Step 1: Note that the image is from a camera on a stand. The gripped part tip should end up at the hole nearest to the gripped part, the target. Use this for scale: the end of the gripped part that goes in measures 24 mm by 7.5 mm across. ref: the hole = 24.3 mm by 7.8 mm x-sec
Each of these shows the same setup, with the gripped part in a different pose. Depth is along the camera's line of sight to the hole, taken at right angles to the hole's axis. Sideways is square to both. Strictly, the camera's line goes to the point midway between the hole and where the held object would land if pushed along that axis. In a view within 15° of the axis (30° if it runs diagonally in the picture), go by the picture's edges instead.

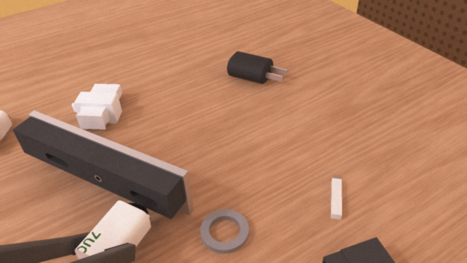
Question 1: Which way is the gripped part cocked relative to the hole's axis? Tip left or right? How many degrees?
left, 1 deg

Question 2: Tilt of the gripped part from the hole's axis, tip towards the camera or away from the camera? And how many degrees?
away, 1 deg

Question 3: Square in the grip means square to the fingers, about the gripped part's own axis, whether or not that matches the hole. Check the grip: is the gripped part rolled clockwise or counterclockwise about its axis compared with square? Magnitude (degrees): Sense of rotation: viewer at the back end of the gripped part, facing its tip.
clockwise, 21 deg

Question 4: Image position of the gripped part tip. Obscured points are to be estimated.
(140, 206)

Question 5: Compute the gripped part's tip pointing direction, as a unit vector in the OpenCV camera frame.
[0.44, -0.61, 0.66]

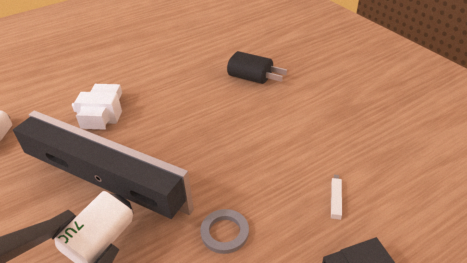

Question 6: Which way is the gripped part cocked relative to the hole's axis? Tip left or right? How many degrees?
right, 2 deg

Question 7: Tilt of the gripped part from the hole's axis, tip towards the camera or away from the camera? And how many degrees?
0 deg

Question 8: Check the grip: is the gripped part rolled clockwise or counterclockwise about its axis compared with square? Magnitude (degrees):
counterclockwise, 11 deg

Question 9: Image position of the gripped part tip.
(124, 199)

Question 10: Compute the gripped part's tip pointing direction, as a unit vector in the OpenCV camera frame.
[0.49, -0.58, 0.65]

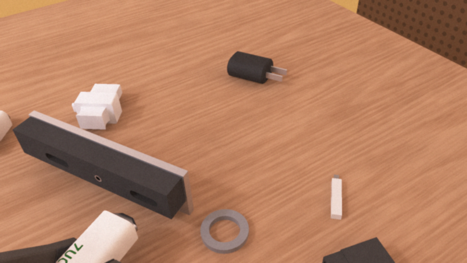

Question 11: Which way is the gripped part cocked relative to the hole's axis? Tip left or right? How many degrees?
0 deg

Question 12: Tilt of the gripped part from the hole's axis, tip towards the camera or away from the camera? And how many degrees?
0 deg

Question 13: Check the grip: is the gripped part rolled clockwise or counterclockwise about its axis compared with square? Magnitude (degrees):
0 deg

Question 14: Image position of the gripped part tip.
(127, 216)

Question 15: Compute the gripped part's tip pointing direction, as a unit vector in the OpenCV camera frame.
[0.47, -0.60, 0.65]

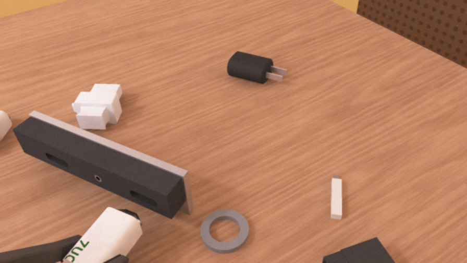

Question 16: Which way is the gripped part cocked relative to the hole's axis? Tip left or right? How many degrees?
left, 2 deg

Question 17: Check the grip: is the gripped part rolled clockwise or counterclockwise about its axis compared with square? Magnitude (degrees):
0 deg

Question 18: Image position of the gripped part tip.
(131, 212)

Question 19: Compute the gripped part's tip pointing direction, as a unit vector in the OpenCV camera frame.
[0.43, -0.61, 0.66]

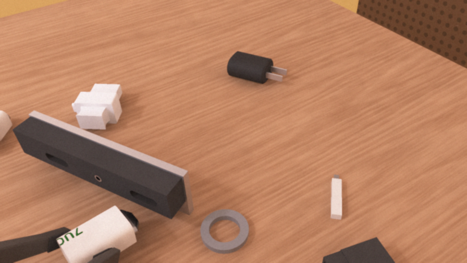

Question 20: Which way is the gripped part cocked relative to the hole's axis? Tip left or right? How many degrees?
right, 19 deg

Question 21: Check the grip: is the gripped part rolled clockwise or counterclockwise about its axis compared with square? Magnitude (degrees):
clockwise, 2 deg

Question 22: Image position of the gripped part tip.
(135, 217)

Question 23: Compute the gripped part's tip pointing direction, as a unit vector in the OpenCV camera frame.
[0.76, -0.43, 0.50]

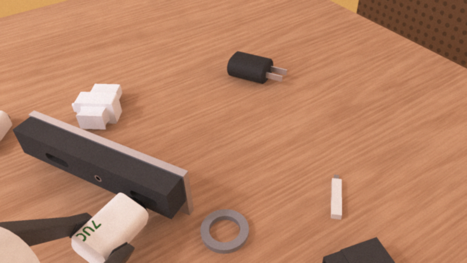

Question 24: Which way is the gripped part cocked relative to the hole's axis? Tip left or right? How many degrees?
right, 3 deg

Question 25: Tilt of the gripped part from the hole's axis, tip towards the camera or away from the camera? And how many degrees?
away, 5 deg

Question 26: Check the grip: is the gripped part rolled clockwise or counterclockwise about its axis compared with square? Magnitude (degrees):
0 deg

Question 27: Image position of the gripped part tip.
(139, 202)

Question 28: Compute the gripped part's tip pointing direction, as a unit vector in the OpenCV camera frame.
[0.47, -0.52, 0.71]
